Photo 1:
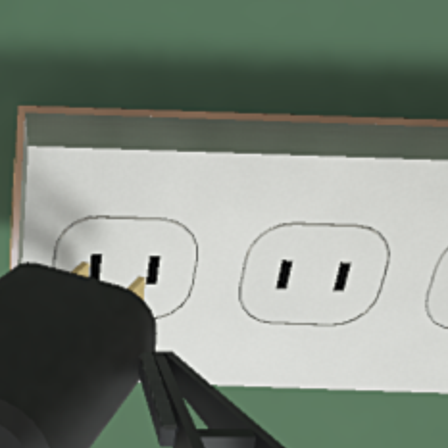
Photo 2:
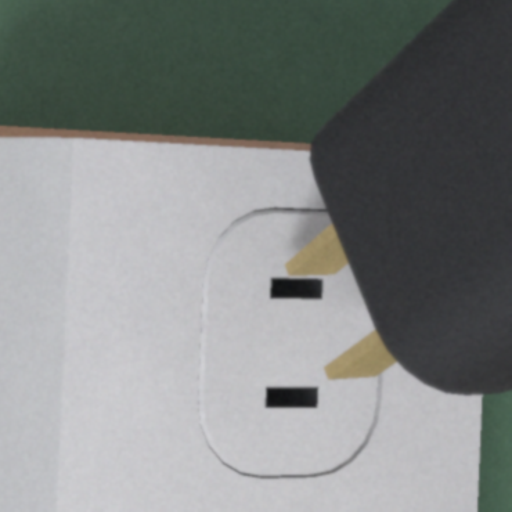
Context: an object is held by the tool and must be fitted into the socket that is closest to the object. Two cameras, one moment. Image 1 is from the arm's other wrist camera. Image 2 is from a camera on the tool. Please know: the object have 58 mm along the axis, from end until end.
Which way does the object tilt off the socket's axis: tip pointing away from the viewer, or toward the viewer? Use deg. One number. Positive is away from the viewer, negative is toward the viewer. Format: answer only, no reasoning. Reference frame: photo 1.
+12.3
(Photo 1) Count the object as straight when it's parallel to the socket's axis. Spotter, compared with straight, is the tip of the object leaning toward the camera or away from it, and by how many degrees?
Away from the camera, 12.3°
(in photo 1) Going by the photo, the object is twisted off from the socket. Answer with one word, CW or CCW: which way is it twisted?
CCW
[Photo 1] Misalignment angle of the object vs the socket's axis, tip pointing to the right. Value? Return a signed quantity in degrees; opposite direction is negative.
+30.4
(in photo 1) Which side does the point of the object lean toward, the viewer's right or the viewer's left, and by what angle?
The viewer's right, 30.4°
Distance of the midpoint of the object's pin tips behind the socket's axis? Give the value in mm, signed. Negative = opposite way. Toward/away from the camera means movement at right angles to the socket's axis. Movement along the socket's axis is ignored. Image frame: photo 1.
-1
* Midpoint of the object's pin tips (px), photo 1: [113, 281]
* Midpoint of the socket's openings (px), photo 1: [124, 269]
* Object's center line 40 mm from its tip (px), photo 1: [13, 379]
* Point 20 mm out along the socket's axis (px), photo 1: [141, 318]
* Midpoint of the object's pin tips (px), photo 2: [327, 321]
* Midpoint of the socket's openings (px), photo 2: [294, 342]
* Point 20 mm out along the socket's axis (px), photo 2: [415, 369]
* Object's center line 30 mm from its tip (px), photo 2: [501, 186]
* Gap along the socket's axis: 6 mm
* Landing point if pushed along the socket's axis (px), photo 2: [295, 315]
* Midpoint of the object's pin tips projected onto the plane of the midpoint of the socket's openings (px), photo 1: [109, 269]
